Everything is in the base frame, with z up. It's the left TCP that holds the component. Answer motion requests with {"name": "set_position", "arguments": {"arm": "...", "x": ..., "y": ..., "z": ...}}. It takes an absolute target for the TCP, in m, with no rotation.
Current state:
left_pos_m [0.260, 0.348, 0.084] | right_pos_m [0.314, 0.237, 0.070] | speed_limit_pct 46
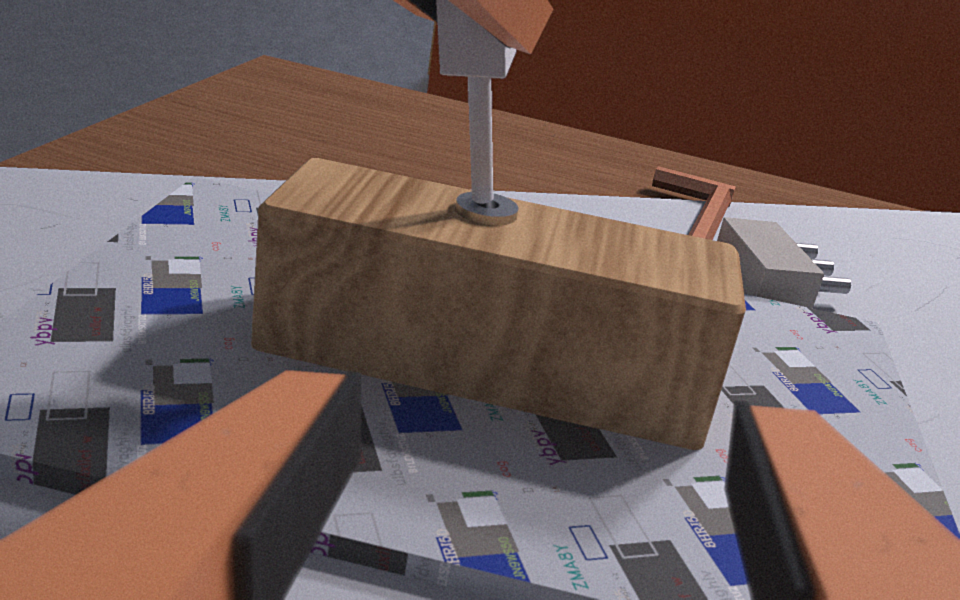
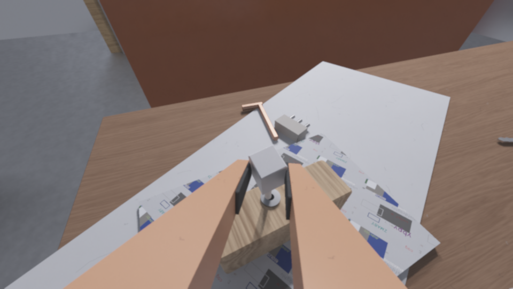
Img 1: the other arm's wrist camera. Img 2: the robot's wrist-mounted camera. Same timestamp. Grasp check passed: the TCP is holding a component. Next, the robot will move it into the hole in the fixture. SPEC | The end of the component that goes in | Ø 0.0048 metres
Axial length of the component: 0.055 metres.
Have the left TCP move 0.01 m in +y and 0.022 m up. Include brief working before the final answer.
Now at [0.260, 0.348, 0.084]
Move by [0.000, 0.010, 0.022]
x: 0.260 + 0.000 = 0.260
y: 0.348 + 0.010 = 0.358
z: 0.084 + 0.022 = 0.106
Answer: {"name": "set_position", "arguments": {"arm": "left", "x": 0.260, "y": 0.358, "z": 0.106}}
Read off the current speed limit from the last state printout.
46%
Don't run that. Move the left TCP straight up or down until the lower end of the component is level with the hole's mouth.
{"name": "set_position", "arguments": {"arm": "left", "x": 0.260, "y": 0.348, "z": 0.083}}
